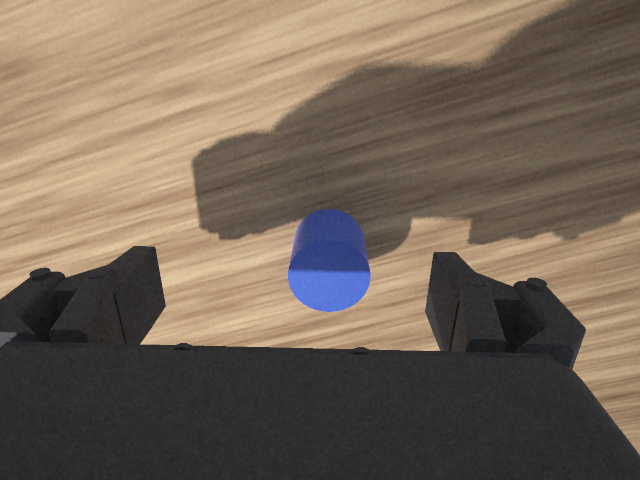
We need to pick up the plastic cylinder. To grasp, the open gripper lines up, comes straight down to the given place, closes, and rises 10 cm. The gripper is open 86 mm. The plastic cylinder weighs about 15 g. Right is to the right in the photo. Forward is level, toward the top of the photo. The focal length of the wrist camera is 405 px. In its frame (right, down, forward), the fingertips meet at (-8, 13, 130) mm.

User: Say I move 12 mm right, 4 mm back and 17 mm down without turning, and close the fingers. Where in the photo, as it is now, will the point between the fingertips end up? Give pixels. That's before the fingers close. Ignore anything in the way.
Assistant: (330, 265)

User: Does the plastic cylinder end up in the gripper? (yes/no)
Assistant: yes

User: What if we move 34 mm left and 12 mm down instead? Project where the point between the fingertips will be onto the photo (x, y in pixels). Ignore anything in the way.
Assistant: (200, 262)

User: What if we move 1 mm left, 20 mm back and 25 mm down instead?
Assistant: (299, 292)

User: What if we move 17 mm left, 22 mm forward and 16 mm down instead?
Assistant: (246, 199)
